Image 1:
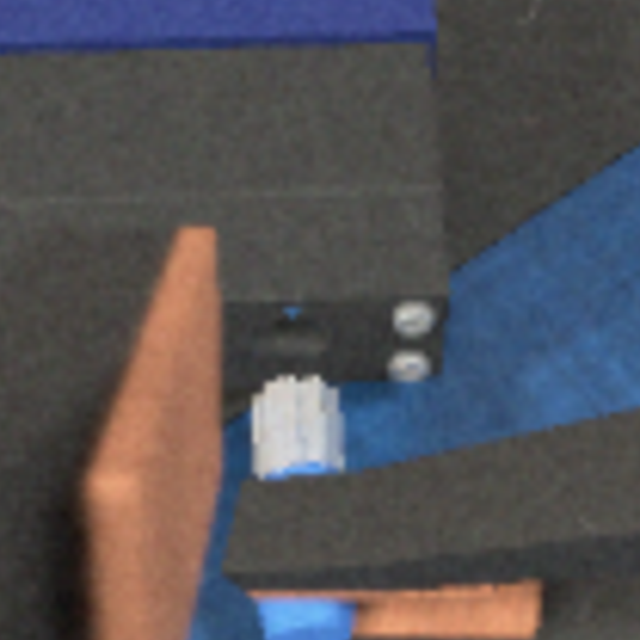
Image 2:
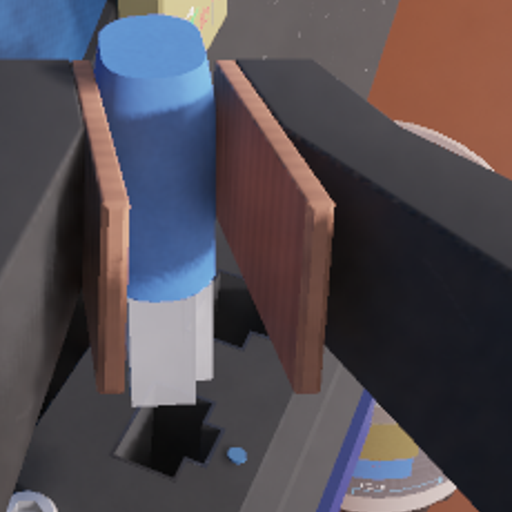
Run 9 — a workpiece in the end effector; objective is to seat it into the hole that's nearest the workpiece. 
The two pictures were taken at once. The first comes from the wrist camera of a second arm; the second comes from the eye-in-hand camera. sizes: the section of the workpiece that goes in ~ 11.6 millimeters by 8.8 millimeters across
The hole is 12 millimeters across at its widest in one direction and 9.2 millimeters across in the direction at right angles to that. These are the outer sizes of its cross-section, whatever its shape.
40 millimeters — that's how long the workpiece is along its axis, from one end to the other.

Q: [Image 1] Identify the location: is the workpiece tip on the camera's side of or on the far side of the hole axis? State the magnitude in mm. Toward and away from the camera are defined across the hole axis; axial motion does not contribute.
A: 1.3 mm to the far side
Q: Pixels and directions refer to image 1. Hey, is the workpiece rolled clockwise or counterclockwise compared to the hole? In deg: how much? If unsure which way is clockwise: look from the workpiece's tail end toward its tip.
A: 28° counterclockwise
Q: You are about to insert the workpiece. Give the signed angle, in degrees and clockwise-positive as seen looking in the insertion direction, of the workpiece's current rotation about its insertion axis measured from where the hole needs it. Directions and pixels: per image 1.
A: -28°
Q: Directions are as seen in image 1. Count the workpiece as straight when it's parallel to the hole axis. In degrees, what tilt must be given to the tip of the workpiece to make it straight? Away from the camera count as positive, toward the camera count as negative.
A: +4°
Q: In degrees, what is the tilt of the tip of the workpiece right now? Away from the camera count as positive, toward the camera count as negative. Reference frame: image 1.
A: -4°
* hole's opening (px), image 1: (292, 341)
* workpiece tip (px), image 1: (295, 393)
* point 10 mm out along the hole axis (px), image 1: (295, 395)
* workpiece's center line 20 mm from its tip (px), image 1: (302, 512)
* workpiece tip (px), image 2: (157, 367)
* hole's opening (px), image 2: (164, 428)
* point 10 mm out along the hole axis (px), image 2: (169, 363)
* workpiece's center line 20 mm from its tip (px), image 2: (154, 219)
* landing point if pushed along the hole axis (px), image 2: (153, 424)
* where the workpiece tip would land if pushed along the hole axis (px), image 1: (292, 345)
